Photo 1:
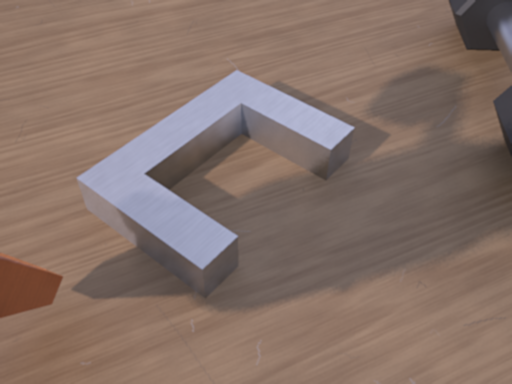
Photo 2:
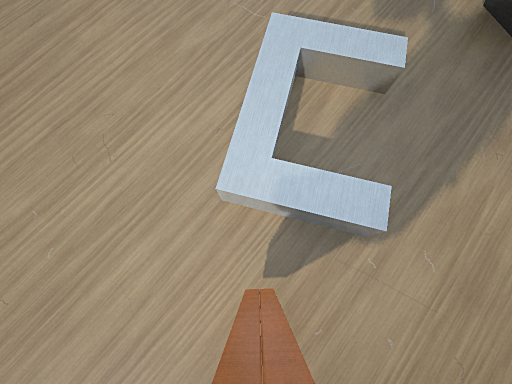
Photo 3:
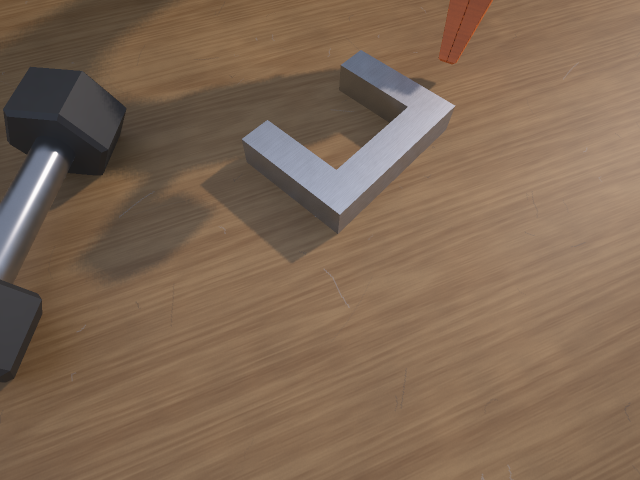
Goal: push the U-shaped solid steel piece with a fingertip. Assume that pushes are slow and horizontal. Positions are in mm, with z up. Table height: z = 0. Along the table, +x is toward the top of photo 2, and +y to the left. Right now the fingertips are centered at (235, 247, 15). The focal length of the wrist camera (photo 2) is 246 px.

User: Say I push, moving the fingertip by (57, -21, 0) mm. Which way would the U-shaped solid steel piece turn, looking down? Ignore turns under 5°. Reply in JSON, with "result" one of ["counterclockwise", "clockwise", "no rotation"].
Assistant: {"result": "no rotation"}

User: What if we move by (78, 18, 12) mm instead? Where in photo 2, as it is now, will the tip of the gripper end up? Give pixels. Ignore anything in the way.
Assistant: (226, 149)

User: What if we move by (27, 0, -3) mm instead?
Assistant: (259, 245)

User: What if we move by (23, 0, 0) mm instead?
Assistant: (259, 251)

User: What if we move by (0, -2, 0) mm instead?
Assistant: (263, 298)

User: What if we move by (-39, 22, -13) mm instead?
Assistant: (217, 376)
